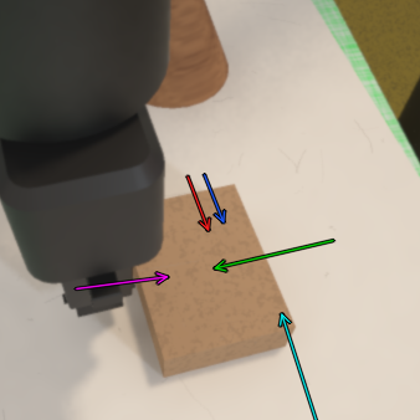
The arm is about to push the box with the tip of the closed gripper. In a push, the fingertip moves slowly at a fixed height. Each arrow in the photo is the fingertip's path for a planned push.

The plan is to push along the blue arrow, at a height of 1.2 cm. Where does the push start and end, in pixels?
From (204, 174) to (223, 221)

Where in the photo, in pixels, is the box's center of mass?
(200, 276)

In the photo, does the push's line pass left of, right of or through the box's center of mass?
Right of it

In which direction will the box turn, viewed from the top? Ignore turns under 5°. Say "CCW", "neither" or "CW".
CW
